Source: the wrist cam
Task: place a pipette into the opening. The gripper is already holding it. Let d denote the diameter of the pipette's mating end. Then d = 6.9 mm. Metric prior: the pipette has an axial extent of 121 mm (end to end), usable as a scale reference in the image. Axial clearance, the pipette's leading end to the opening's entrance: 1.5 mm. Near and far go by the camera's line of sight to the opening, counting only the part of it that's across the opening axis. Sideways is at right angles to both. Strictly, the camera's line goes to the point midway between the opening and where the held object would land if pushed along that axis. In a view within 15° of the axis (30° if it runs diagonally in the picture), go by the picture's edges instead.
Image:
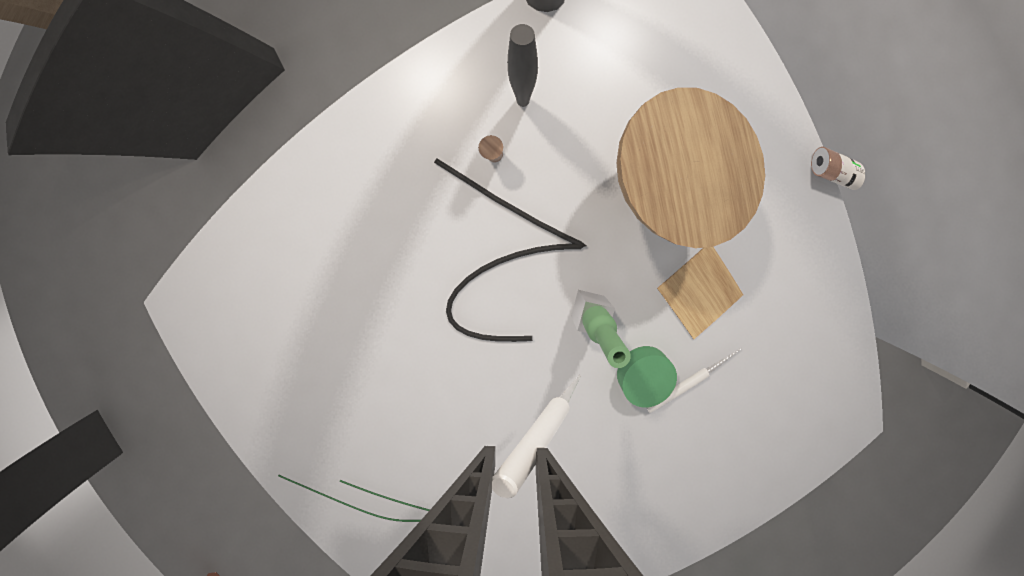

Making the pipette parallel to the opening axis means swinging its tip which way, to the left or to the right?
Left
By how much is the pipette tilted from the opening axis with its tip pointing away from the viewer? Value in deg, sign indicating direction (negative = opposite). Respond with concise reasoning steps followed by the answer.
Tip at (579, 375)
50 mm back along its center line: (557, 409)
If it were straight, that would be at (592, 415)
The difference has a component of 16.0 px toward the viewer
At about 1.65 px/mm, that's 16.0 / 1.65 = 9.7 mm
Its tail end leans asin(9.7 / 50) = 11° that way, so its tip points away from the viewer
=> +11
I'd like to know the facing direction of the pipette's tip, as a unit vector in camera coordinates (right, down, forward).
[0.38, -0.15, 0.91]
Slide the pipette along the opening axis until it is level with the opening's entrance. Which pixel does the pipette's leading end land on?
(579, 374)
